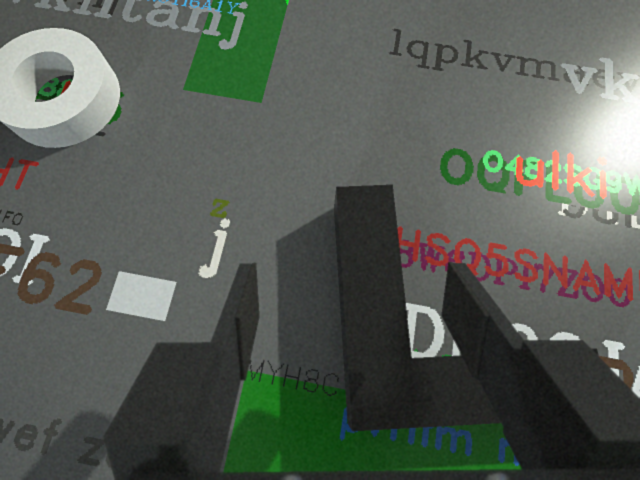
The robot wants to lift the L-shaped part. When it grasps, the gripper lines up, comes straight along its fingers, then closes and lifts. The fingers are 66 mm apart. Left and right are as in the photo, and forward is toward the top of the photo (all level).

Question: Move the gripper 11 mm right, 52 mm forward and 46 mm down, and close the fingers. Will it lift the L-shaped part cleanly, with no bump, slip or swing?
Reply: Yes

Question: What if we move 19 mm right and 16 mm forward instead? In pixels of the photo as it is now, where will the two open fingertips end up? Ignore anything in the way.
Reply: [311, 245] and [490, 245]

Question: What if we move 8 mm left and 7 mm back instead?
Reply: [234, 309] and [423, 308]
